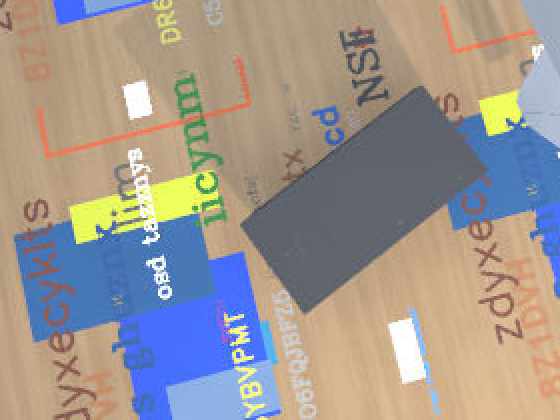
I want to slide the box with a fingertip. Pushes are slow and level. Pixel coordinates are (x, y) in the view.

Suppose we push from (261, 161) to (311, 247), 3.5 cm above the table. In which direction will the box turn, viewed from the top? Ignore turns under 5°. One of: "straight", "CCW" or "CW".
CCW
